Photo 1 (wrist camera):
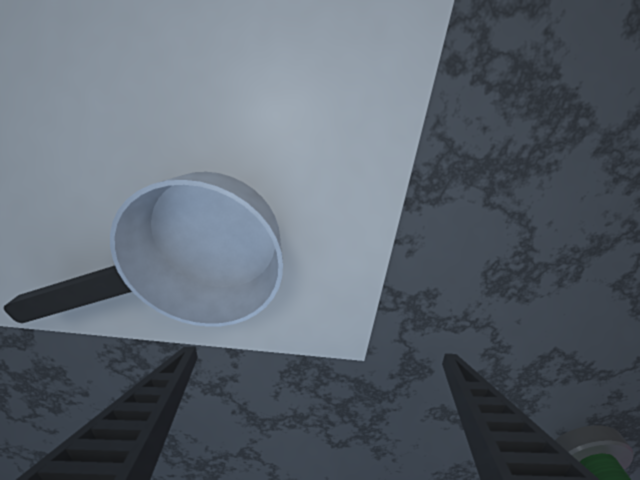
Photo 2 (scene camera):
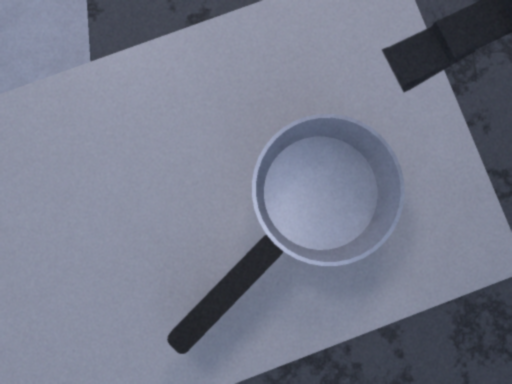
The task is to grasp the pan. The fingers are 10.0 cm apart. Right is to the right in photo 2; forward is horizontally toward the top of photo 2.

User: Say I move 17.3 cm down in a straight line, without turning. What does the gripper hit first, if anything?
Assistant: The pan
